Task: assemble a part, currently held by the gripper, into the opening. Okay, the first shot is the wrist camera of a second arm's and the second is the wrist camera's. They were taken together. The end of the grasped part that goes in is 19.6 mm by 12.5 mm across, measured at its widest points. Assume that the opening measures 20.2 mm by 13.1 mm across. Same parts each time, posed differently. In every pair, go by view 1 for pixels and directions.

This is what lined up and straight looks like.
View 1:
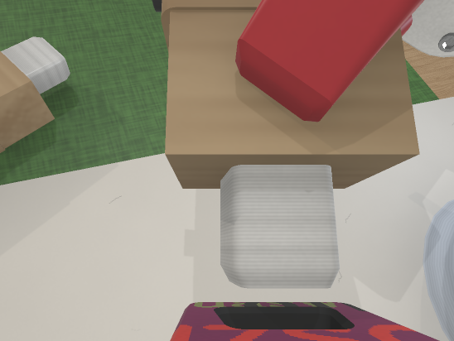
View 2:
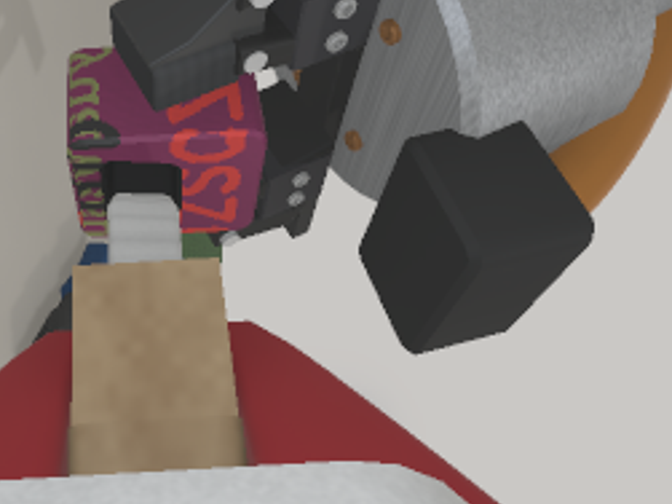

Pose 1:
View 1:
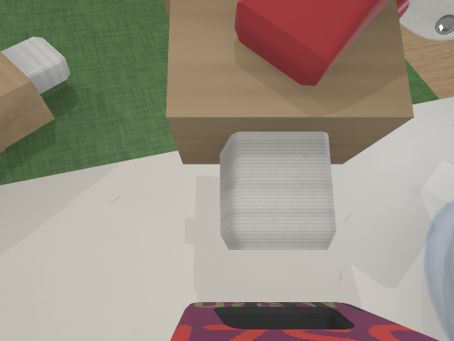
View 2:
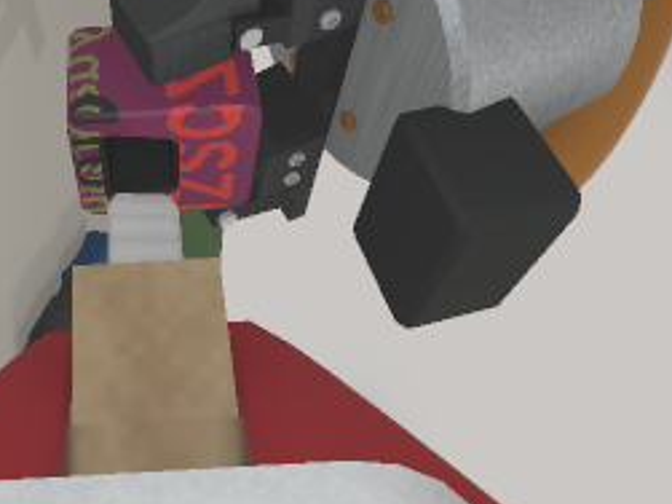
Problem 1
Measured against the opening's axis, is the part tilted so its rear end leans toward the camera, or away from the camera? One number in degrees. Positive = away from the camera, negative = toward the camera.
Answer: 0
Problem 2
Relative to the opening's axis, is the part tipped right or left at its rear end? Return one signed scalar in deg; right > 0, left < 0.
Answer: 0
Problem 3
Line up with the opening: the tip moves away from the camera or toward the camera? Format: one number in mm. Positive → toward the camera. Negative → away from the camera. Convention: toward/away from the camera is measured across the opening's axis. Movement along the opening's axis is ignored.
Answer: 0.0
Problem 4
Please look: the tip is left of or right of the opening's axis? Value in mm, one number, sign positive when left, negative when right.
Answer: 0.0
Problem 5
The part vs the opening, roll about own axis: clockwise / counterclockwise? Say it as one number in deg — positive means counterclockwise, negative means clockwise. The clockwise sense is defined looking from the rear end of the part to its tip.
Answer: 0
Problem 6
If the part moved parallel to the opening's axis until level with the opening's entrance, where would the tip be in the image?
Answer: (281, 316)

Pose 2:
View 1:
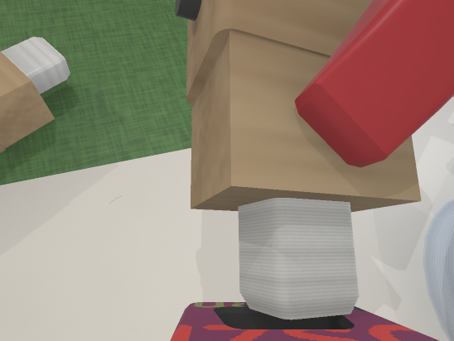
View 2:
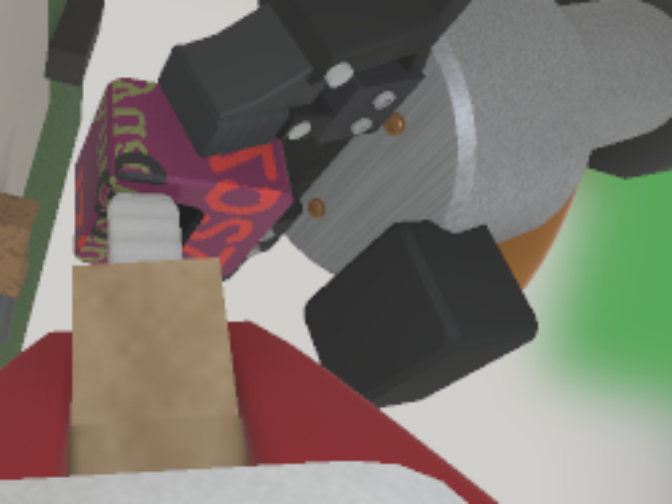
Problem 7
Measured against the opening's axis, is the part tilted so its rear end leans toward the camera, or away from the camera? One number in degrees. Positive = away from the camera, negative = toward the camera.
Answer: 0
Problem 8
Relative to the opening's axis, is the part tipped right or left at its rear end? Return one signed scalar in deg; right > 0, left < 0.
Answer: 0
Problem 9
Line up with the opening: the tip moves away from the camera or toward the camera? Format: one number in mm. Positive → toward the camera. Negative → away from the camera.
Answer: 5.0
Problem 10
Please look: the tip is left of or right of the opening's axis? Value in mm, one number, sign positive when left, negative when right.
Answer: -3.5
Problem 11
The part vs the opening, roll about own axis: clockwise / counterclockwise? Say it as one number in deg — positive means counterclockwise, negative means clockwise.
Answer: 19
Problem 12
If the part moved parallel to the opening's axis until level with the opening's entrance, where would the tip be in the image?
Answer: (301, 310)
